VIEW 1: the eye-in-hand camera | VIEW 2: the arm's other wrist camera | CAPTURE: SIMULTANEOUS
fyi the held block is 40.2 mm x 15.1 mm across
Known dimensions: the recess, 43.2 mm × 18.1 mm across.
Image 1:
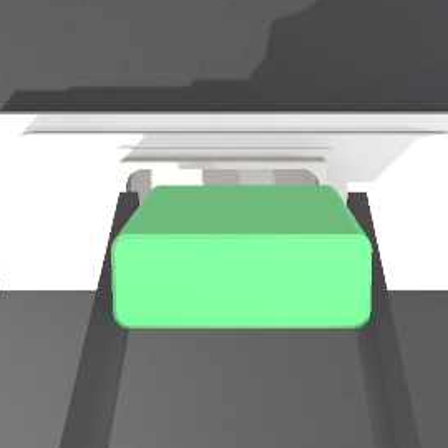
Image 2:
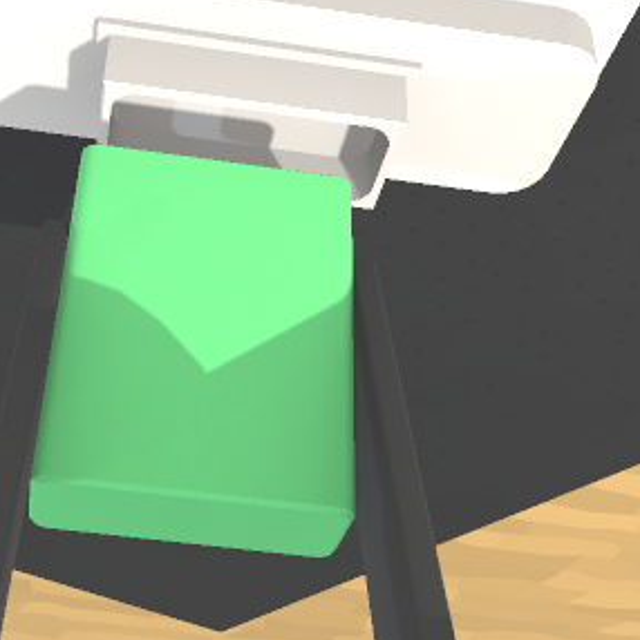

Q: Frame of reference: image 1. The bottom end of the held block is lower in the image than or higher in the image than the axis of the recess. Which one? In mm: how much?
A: lower, 1 mm
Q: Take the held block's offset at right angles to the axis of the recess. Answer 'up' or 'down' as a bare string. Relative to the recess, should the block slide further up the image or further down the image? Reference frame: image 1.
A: up
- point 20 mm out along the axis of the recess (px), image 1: (219, 225)
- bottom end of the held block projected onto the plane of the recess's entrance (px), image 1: (243, 212)
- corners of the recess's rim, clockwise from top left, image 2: (112, 91), (395, 130), (366, 203), (104, 168)
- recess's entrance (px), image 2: (245, 150)
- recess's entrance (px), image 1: (222, 209)
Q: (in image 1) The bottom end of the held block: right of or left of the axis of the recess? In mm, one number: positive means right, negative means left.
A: 5
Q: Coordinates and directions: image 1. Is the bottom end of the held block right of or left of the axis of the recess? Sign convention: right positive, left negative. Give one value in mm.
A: 5
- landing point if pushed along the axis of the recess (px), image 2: (216, 143)
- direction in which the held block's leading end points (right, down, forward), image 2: [0.06, -0.82, 0.57]
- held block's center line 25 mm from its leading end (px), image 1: (242, 243)
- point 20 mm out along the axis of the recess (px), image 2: (240, 252)
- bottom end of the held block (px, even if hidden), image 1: (243, 219)
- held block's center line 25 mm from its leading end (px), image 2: (202, 327)
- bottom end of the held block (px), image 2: (213, 189)
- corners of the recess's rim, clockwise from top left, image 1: (125, 168), (319, 168), (318, 248), (127, 248)
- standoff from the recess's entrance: 9 mm
